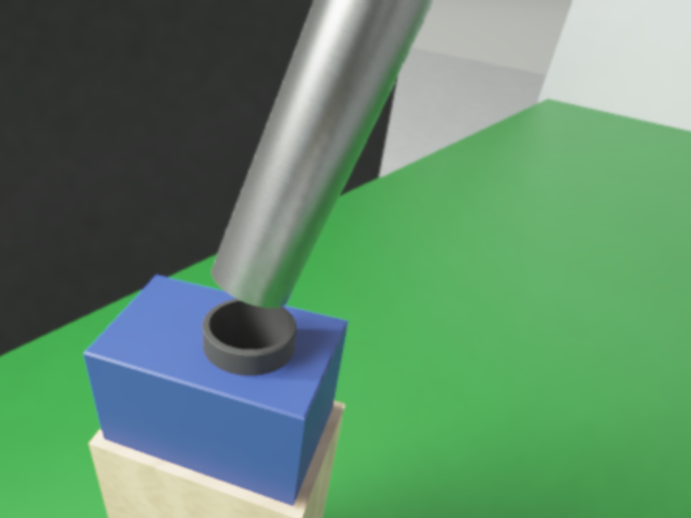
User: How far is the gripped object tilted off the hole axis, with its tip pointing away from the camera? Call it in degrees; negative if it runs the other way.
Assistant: -8
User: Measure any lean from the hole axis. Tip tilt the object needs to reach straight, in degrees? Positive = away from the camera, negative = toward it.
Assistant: +8°
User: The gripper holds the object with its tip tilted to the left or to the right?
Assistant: The tip is tilted to the left.
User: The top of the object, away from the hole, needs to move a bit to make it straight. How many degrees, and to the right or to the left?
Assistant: 20° to the left
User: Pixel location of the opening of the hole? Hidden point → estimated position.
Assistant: [249, 323]
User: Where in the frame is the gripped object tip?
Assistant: [250, 284]
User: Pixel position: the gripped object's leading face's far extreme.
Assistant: [249, 266]
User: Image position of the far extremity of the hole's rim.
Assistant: [249, 300]
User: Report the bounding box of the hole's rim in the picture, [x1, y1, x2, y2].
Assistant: [208, 300, 289, 349]
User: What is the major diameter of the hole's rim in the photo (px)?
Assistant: 81
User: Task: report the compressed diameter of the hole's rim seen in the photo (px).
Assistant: 50
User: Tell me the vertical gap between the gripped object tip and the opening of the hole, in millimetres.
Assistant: 12.2
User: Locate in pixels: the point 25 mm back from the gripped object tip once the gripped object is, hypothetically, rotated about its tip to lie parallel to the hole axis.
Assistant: [253, 186]
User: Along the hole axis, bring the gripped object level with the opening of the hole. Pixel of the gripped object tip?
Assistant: [249, 324]
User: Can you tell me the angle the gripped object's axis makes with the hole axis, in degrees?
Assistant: 21
